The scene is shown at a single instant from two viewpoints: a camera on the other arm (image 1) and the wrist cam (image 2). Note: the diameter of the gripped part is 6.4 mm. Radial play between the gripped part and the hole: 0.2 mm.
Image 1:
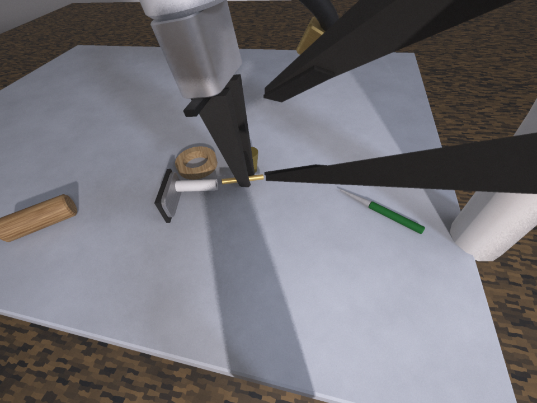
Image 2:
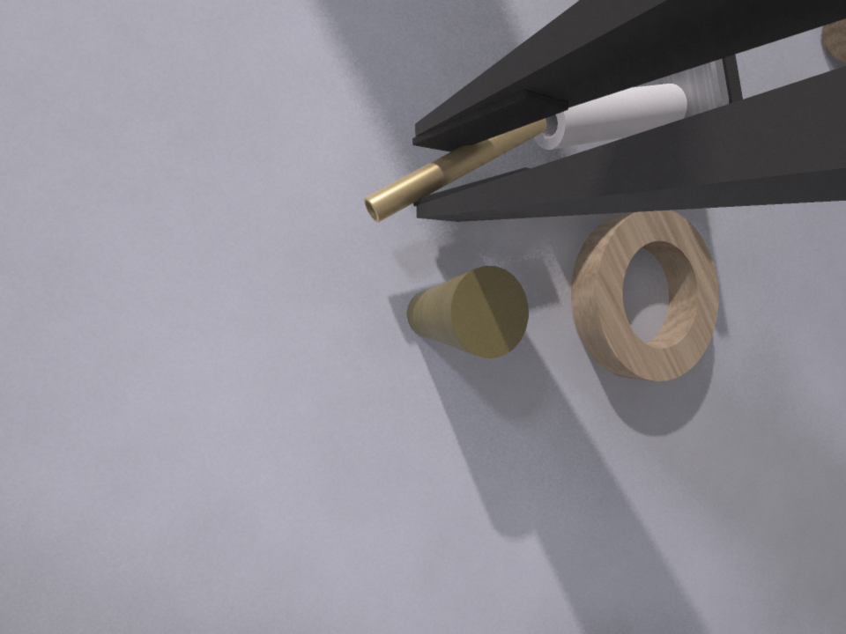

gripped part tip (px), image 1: x=221, y=181
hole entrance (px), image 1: x=216, y=184
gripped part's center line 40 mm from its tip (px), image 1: x=255, y=177
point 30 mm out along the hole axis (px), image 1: x=242, y=183
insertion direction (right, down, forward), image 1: [-1.00, 0.03, 0.05]
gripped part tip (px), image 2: x=538, y=120
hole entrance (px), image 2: x=547, y=123
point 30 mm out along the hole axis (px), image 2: x=452, y=136
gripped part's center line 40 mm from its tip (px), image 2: x=405, y=191
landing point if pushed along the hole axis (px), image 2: x=559, y=117
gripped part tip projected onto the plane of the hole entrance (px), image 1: x=215, y=181
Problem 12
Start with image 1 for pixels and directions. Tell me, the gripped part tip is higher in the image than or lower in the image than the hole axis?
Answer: higher
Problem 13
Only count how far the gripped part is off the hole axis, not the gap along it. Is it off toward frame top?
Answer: Yes
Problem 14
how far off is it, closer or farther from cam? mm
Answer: closer, 3.5 mm
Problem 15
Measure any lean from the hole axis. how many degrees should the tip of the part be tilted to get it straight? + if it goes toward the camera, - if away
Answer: -18°
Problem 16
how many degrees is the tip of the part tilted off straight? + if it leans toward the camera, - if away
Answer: +18°
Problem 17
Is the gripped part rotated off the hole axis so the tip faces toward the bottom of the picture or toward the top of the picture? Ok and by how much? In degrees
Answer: down, 5°
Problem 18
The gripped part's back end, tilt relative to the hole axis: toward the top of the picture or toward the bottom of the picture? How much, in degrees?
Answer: up, 5°
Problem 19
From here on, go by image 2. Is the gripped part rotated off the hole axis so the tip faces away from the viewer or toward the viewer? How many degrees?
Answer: toward, 6°
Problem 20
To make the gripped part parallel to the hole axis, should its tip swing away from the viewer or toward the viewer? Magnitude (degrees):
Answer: away, 6°
